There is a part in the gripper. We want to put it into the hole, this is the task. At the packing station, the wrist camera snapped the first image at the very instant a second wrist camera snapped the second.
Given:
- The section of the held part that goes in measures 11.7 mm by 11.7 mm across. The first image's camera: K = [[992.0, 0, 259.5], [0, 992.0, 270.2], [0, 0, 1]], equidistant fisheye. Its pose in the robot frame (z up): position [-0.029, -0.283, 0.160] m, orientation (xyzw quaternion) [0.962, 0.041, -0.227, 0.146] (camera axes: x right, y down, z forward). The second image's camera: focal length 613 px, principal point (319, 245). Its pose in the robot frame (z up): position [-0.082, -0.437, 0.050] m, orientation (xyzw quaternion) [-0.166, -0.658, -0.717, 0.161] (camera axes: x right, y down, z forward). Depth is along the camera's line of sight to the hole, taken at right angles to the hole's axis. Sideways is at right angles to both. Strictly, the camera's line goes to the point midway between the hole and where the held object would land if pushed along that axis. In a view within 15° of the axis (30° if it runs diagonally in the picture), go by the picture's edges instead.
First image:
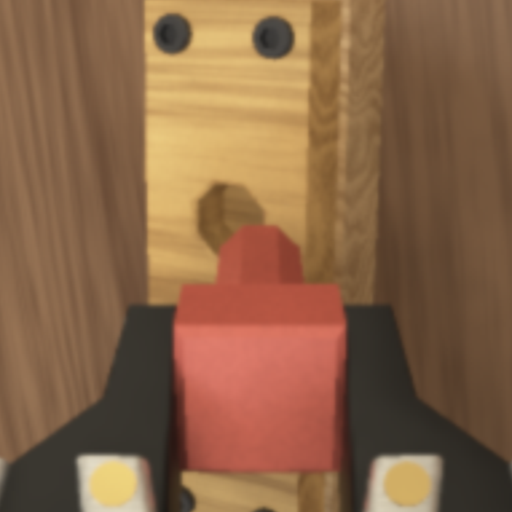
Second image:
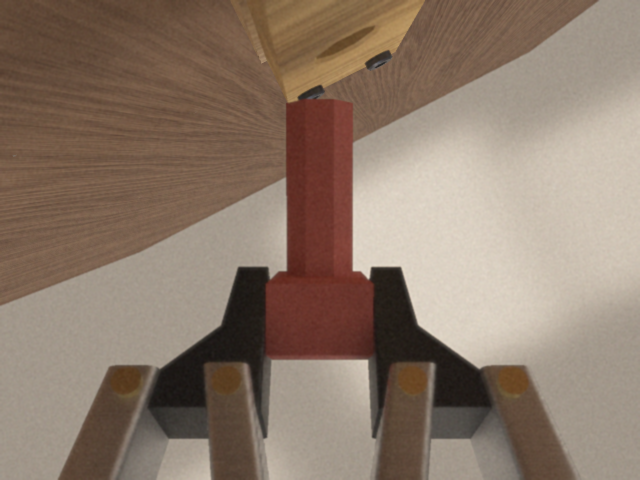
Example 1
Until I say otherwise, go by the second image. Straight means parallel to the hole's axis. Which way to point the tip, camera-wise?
Toward the camera.
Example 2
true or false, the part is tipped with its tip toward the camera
false
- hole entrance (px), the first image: (227, 222)
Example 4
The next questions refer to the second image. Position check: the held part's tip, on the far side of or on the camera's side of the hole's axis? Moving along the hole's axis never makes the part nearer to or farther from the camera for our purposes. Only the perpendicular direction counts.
camera's side
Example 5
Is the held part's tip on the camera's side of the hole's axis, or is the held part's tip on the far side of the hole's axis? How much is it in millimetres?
camera's side, 4.2 mm
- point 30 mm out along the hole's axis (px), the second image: (419, 192)
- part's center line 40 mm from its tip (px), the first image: (260, 388)
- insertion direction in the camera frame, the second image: [-0.45, -0.89, -0.08]
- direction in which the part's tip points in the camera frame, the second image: [0.00, -1.00, -0.03]
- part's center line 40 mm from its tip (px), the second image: (319, 328)
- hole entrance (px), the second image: (347, 44)
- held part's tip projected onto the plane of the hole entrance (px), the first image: (283, 250)
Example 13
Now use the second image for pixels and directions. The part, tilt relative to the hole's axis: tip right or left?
right
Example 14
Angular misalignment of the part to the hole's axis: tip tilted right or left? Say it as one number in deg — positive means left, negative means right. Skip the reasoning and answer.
-26
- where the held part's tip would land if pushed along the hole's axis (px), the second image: (299, 65)
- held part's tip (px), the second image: (319, 105)
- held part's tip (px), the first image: (260, 263)
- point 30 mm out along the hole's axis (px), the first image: (119, 273)
